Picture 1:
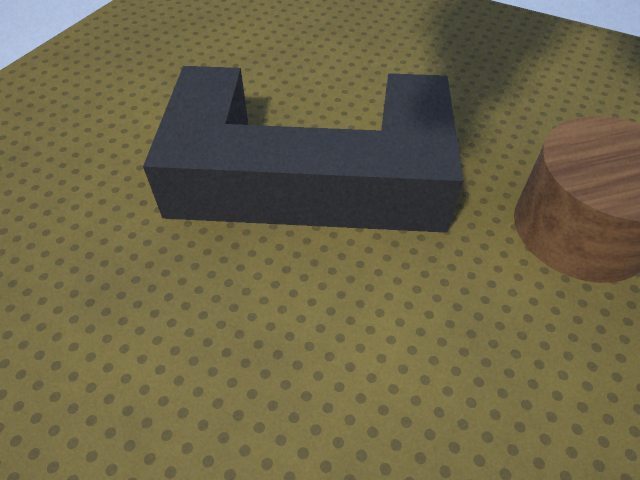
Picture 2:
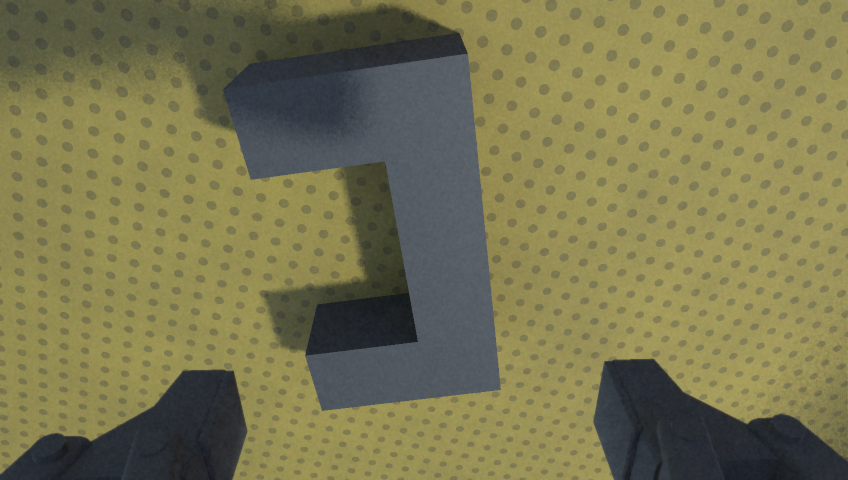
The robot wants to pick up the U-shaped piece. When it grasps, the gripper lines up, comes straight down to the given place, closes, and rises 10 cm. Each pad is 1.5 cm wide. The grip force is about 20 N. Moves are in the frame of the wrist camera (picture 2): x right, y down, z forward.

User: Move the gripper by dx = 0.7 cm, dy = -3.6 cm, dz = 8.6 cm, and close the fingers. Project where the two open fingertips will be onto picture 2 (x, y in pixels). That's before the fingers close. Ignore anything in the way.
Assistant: (343, 221) and (541, 216)

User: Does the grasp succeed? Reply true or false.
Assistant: false

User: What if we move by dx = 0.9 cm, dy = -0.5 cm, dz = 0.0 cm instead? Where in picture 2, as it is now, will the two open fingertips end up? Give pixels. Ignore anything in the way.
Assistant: (289, 373) and (645, 364)

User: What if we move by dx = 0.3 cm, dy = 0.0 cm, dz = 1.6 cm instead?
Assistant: (277, 379) and (586, 371)
